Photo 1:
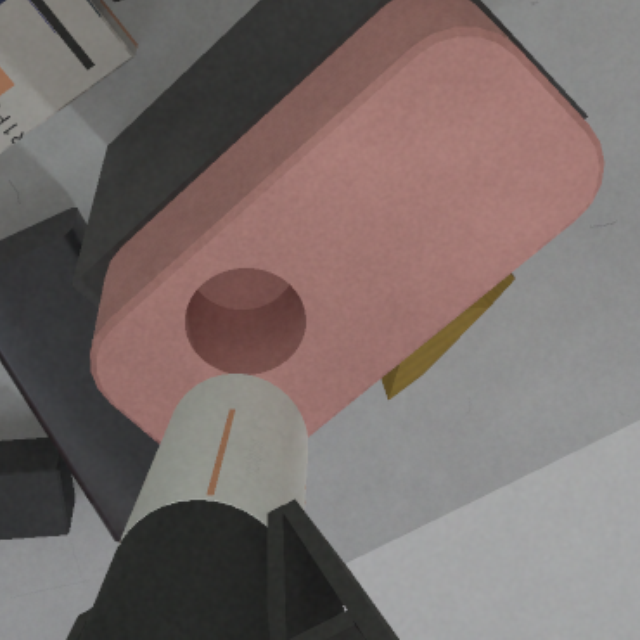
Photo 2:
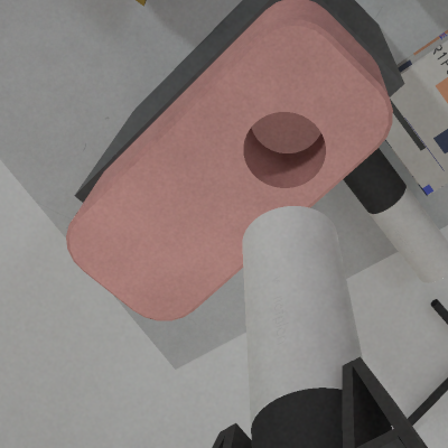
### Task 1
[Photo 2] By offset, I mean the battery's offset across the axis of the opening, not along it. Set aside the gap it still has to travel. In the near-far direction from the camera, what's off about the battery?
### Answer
It's too far from the camera.
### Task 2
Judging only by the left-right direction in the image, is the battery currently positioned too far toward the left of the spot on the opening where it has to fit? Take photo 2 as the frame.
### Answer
No
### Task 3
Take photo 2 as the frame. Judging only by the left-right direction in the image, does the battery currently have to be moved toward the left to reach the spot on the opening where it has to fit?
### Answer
Yes
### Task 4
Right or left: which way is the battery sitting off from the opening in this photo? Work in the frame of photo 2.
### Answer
right
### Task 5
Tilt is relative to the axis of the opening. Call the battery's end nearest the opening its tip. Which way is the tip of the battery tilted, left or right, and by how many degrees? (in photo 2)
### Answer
Left, 7.2 degrees
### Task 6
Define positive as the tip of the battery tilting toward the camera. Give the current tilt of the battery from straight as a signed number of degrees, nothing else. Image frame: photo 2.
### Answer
14.4
